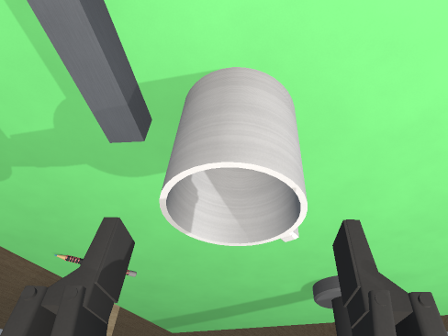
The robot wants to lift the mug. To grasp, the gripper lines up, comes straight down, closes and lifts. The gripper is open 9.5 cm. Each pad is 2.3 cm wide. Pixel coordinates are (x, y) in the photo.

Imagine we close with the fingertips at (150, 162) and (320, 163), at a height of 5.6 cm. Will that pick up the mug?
Yes.
